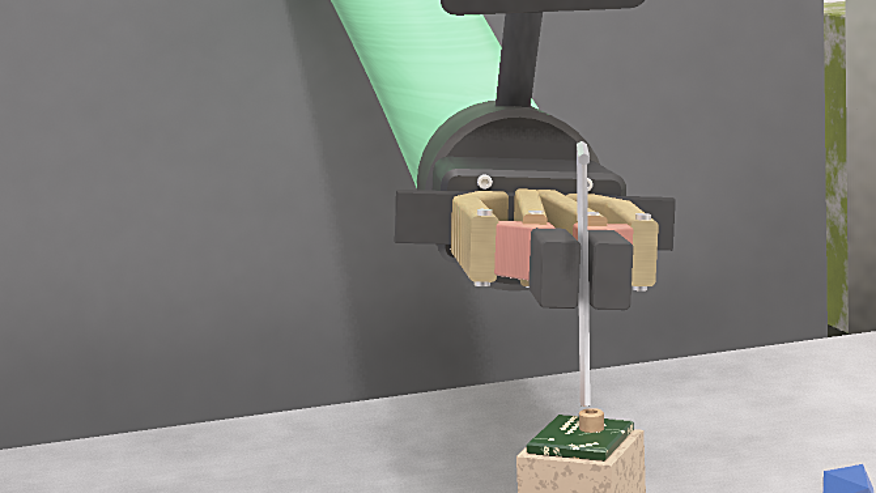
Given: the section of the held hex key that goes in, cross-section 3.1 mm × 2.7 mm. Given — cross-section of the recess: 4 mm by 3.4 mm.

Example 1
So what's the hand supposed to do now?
Twist the held hex key 20 degrees clockwise, as seen from its upper end. Shift the held hex key 2 mm right. Then push it straight in.

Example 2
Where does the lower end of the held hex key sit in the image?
(585, 405)

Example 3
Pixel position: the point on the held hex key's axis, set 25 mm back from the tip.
(583, 314)

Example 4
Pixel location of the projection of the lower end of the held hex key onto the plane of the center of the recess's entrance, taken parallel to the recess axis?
(585, 411)

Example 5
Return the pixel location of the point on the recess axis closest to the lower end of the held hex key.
(591, 405)

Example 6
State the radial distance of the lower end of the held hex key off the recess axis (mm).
2
